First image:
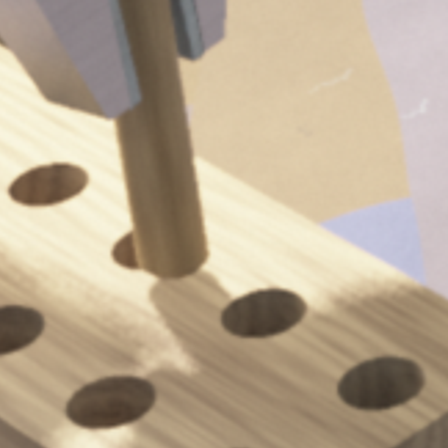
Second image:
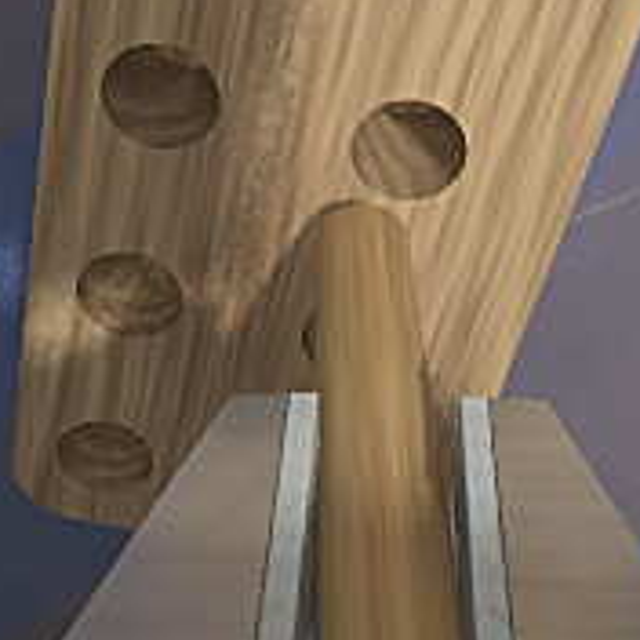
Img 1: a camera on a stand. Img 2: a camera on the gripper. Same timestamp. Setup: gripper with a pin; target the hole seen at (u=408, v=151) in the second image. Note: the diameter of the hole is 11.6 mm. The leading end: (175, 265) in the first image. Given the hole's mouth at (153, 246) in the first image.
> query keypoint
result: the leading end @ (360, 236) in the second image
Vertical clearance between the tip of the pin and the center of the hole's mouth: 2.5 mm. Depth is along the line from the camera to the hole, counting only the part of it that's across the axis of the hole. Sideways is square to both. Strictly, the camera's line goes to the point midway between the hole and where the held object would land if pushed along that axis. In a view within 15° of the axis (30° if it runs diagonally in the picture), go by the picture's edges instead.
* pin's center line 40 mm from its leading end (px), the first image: (132, 13)
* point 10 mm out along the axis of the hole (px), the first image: (139, 189)
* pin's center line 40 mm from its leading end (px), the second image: (385, 572)
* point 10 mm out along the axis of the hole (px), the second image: (409, 206)
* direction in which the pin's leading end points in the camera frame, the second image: [-0.06, -0.48, 0.87]
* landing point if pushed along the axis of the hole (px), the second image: (361, 222)
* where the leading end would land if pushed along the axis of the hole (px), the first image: (178, 280)

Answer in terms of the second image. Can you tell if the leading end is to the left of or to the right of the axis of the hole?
left

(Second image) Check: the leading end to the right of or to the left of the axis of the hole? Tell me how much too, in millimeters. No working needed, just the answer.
left, 4.6 mm

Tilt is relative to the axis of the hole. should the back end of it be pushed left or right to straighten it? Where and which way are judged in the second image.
left

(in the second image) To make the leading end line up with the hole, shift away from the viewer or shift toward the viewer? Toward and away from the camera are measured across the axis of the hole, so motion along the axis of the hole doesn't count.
toward

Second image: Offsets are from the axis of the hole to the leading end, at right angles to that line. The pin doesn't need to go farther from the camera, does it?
No, it doesn't.
